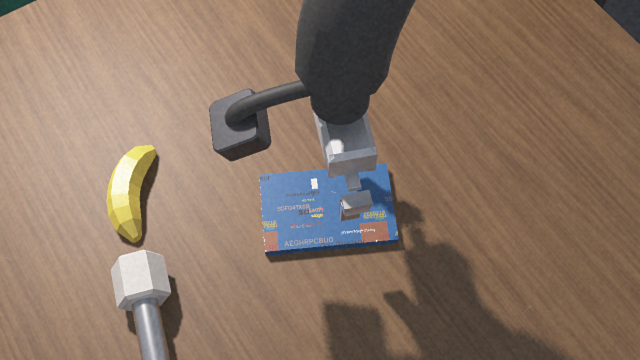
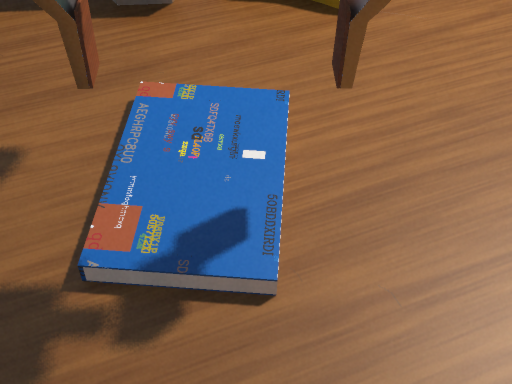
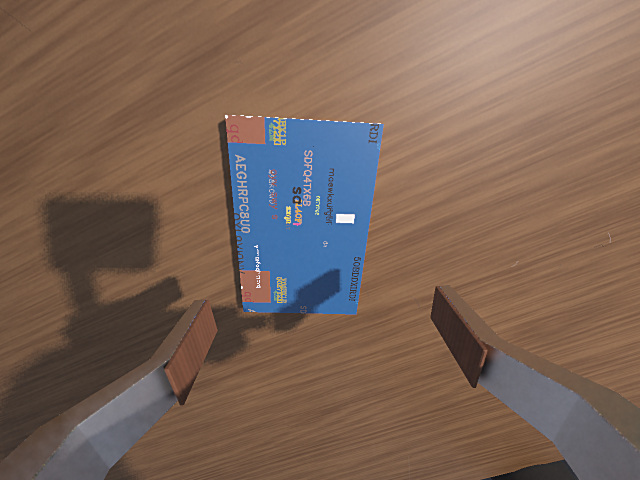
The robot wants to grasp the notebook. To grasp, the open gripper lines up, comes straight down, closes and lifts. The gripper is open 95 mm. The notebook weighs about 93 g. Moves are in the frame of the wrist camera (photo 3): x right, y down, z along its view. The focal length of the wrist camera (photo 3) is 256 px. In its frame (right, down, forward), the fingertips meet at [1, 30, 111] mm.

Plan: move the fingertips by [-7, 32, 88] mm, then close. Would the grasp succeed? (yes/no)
no

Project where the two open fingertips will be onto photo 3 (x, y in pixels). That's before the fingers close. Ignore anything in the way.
[251, 323] and [373, 315]

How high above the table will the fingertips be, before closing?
4 mm
